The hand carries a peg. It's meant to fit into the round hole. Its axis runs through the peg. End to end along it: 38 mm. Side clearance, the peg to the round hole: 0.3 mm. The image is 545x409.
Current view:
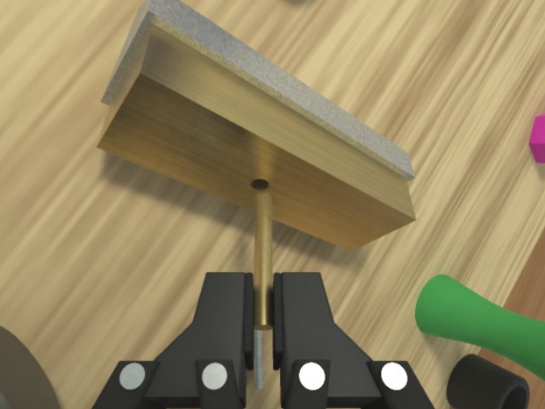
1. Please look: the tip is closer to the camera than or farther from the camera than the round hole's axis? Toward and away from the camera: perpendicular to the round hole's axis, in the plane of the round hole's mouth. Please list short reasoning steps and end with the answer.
Tip at [263, 192], round hole at [259, 184]
Gap along the axis ≈ 1.2 mm
Pushed straight in, it lands at [263, 189]
Its miss has a component of 4.6 px farther from the camera
Scale that way ≈ 2.13 px/mm
Offset = 4.6 / 2.13 = 2.2 mm
Answer: Farther
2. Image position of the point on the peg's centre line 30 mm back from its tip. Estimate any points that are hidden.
[263, 295]
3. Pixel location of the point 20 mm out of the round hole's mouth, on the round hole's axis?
[259, 249]
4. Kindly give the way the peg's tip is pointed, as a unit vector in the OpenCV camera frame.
[0.00, -0.84, 0.55]
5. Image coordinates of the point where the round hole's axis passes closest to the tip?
[259, 188]
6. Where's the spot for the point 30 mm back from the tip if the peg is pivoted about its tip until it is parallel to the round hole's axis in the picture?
[263, 295]
